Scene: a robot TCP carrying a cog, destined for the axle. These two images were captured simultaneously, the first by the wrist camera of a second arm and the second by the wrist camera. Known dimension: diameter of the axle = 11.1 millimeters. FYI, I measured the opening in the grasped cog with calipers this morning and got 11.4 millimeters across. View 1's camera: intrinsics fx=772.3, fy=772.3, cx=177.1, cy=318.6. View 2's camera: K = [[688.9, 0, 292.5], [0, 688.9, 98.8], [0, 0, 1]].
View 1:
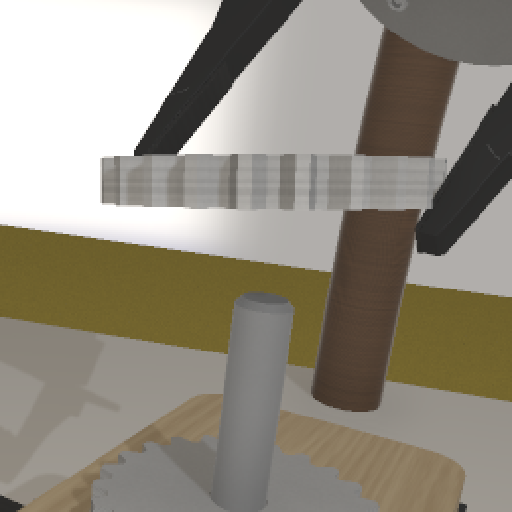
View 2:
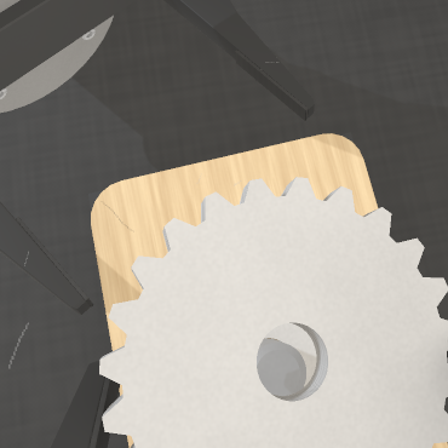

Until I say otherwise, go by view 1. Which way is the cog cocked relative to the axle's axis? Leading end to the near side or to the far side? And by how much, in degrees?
5° to the near side

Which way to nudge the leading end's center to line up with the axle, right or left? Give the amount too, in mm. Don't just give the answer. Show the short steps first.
Leading end at (268, 204), axle at (265, 298)
Gap along the axis ≈ 17.5 mm
Pushed straight on, it lands at (255, 300)
Its miss has a component of 9.8 px left
Scale that way ≈ 5.52 px/mm
Offset = 9.8 / 5.52 = 1.8 mm
Answer: 1.8 mm right

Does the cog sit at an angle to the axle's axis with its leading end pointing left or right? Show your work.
Leading end at (268, 204)
10 mm back along its center line: (269, 145)
If it were straight, that would be at (276, 145)
The difference has a component of 6.3 px left
At about 5.86 px/mm, that's 6.3 / 5.86 = 1.1 mm
Its tail end leans asin(1.1 / 10) = 6° that way, so its leading end points right
Answer: right

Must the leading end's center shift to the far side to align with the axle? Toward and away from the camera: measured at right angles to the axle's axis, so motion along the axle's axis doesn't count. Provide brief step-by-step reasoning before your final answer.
Leading end at (268, 204), axle at (265, 298)
Gap along the axis ≈ 17.5 mm
Pushed straight on, it lands at (255, 300)
Its miss has a component of 3.7 px to the near side
Scale that way ≈ 1.29 px/mm
Offset = 3.7 / 1.29 = 2.9 mm
Answer: yes
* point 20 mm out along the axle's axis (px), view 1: (280, 189)
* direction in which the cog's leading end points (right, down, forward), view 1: [-0.01, 0.98, 0.17]
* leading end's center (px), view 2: (283, 358)
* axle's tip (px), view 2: (278, 373)
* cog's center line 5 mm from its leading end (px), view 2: (289, 360)
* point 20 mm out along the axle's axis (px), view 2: (284, 381)
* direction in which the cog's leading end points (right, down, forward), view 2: [-0.21, 0.29, 0.93]
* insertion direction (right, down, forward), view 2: [-0.08, 0.31, 0.95]
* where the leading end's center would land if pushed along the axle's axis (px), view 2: (277, 354)
